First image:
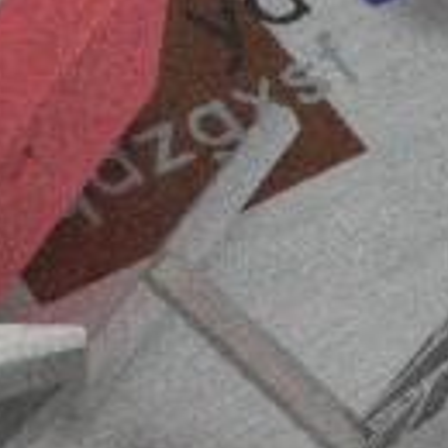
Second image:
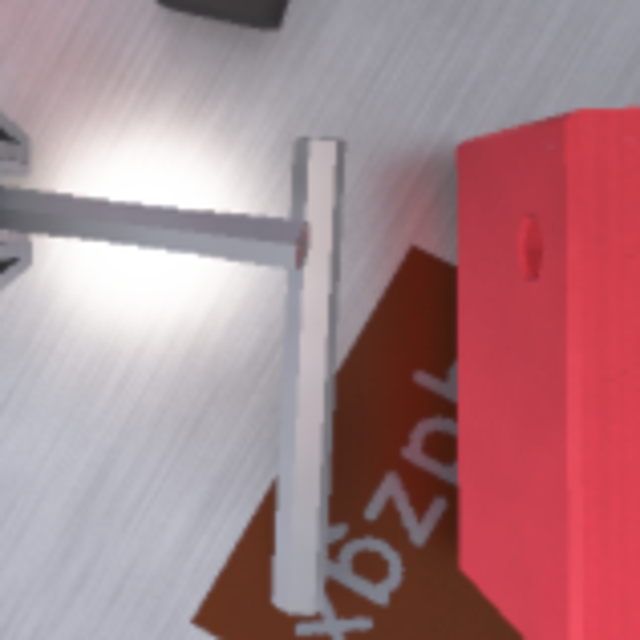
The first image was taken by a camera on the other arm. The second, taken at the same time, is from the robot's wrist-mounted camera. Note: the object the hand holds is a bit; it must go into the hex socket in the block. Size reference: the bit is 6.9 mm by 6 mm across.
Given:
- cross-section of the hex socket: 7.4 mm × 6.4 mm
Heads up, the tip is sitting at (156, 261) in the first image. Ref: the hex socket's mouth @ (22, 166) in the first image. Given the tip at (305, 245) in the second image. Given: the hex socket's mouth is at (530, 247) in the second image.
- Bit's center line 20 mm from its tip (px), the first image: (261, 358)
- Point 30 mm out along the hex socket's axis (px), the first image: (209, 262)
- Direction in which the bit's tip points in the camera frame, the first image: [-0.72, -0.67, 0.17]
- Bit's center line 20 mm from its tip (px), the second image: (142, 225)
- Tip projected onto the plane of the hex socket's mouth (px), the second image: (512, 245)
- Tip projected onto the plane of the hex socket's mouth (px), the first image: (20, 191)
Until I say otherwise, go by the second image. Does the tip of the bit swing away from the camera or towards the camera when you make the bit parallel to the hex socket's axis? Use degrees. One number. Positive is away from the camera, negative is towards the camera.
17
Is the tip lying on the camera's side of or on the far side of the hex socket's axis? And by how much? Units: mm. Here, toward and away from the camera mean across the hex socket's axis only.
5.8 mm to the far side
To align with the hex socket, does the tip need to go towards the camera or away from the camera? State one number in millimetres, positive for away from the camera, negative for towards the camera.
-5.8
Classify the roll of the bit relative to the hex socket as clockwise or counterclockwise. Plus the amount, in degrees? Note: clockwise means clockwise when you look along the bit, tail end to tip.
Unclear from this view: somewhere between 19 deg clockwise and 10 deg counterclockwise. I'd look again from closer, or from another side.
